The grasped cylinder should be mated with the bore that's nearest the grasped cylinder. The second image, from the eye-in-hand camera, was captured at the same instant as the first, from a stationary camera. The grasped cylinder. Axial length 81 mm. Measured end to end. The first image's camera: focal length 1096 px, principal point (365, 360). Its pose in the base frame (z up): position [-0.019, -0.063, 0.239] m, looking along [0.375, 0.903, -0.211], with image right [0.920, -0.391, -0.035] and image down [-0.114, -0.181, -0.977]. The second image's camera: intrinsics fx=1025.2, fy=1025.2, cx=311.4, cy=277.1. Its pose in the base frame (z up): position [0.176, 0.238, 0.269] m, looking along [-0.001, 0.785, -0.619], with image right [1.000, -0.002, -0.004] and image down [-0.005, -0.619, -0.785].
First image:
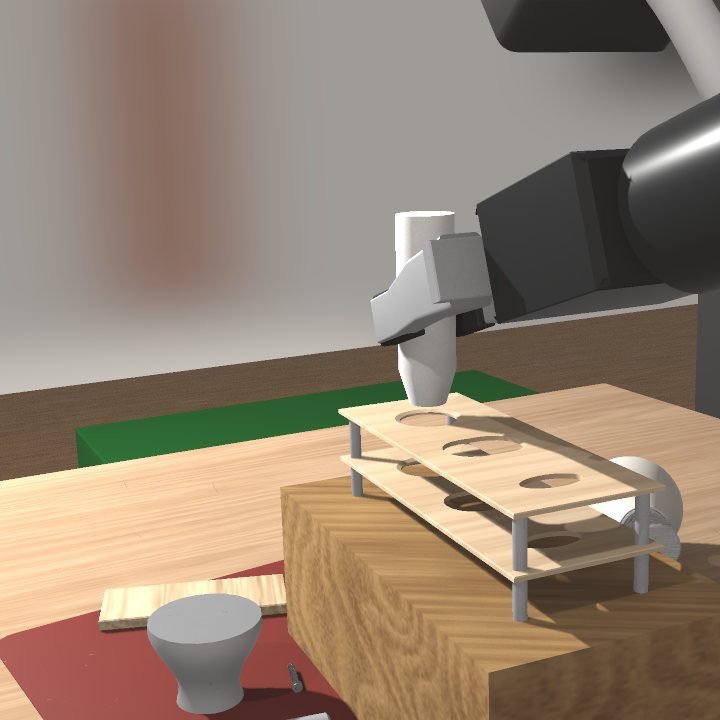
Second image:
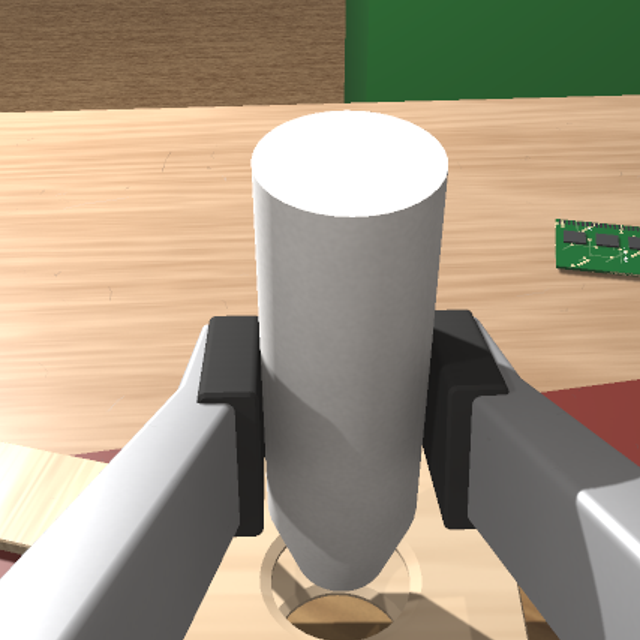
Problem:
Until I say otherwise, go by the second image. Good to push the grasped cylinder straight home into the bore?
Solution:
Yes. It's lined up and straight, so slide it straight in.
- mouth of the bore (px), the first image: (428, 417)
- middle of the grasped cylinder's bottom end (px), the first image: (428, 402)
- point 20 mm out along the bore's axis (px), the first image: (427, 372)
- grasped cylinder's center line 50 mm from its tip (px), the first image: (425, 287)
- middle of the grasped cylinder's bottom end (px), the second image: (340, 552)
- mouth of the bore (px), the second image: (340, 576)
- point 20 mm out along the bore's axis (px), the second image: (342, 504)
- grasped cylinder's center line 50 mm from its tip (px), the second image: (345, 341)
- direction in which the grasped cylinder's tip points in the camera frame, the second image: [0.00, 0.78, 0.63]
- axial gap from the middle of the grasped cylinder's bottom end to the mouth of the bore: 6.9 mm
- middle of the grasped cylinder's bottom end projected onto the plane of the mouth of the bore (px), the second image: (340, 576)
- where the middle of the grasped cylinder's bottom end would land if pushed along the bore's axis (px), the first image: (428, 417)
